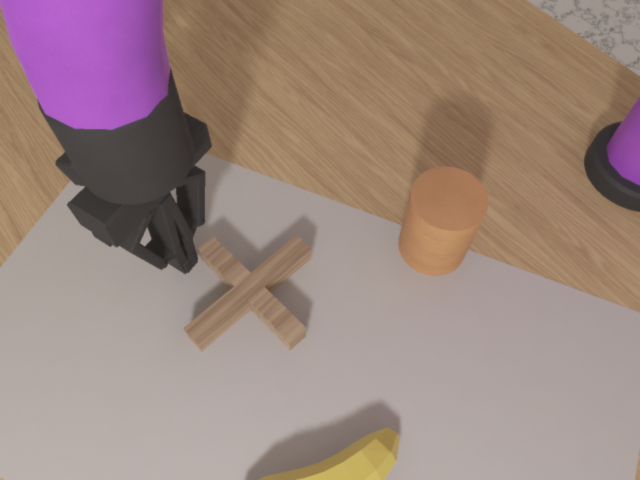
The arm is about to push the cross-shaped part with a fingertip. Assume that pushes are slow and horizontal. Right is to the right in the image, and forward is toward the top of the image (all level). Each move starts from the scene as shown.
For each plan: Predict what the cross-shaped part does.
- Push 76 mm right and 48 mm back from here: It slides, and turns counterclockwise by about 30° (seen from above).
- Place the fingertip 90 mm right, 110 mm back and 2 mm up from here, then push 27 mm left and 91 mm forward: It slides, and turns counterclockwise by about 25° (seen from above).
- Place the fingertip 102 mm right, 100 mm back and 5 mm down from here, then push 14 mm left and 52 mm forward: It slides, and turns counterclockwise by about 15° (seen from above).
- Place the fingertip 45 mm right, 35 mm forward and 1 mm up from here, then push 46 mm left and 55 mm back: It slides, and turns counterclockwise by about 45° (seen from above).
